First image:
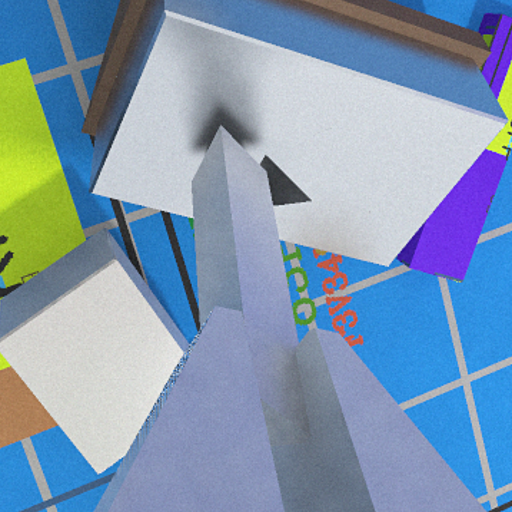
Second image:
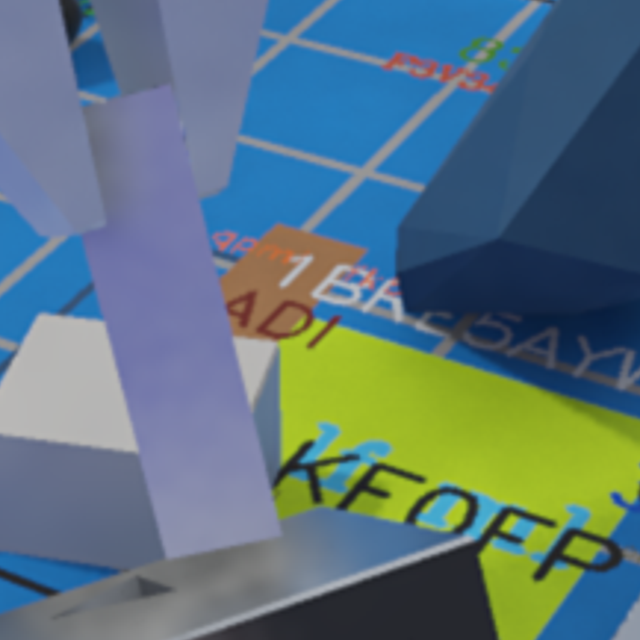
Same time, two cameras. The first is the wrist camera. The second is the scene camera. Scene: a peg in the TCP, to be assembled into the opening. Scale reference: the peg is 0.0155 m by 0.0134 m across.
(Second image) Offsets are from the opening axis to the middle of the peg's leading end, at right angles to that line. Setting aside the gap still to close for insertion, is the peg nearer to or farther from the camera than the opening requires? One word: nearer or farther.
nearer

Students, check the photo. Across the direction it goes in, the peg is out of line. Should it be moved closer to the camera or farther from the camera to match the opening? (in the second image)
Farther

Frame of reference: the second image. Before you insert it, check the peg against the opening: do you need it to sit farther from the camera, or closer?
Farther

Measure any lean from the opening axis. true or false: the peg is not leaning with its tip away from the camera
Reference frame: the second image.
false

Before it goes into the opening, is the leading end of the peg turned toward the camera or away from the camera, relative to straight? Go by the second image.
away

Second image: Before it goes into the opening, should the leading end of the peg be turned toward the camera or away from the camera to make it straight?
toward

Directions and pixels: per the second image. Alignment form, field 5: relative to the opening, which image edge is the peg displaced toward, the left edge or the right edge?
Right edge
